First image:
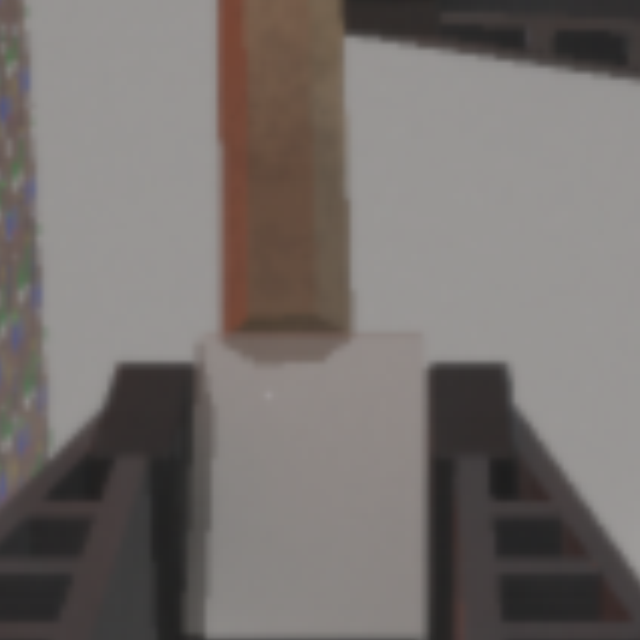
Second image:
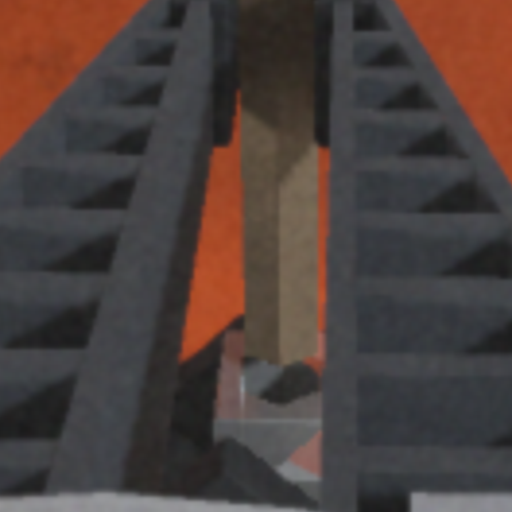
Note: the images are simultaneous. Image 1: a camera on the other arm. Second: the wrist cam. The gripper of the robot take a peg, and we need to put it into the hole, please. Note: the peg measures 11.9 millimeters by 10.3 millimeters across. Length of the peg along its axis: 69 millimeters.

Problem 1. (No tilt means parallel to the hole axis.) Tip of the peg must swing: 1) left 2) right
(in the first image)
1

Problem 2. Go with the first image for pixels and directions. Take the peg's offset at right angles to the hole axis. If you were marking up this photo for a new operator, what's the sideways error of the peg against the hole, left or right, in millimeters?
Left, 2.7 mm
